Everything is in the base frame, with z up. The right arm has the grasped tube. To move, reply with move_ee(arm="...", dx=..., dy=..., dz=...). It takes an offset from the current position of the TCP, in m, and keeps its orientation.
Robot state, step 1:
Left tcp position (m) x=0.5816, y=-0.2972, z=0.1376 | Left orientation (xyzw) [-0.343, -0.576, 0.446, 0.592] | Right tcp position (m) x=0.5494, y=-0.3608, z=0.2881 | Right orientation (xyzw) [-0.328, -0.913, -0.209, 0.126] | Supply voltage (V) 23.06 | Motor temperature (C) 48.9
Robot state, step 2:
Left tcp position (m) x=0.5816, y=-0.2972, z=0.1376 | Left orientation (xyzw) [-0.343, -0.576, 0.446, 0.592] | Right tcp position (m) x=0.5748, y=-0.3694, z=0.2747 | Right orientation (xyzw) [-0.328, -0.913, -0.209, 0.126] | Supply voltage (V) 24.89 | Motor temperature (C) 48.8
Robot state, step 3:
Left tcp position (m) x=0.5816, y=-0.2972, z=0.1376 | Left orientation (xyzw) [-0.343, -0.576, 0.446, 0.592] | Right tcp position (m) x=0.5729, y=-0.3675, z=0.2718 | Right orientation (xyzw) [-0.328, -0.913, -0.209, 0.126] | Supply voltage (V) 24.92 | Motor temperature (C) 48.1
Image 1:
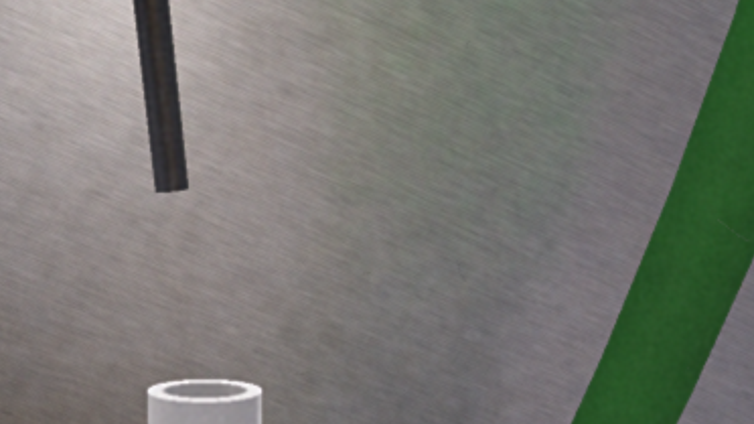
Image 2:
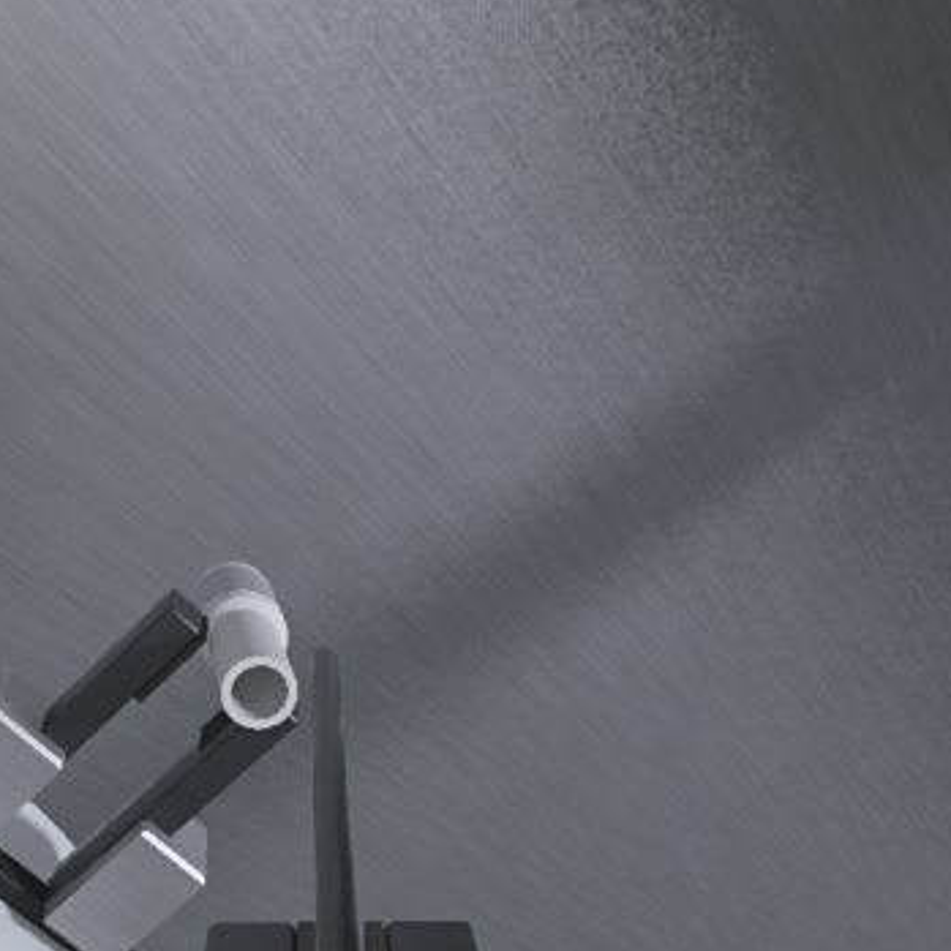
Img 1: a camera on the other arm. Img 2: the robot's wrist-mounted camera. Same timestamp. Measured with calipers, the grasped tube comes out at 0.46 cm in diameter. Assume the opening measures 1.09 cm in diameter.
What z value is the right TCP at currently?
0.2718 m

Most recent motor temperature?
48.1 C

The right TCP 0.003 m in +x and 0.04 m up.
move_ee(arm="right", dx=0.0030, dy=0.0000, dz=0.0400)
